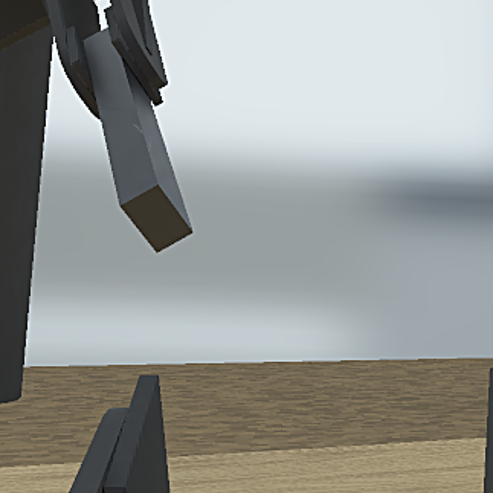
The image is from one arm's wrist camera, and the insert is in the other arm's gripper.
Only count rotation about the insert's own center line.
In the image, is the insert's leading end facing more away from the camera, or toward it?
Toward
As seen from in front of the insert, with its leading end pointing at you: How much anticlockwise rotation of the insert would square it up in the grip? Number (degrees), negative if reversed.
0
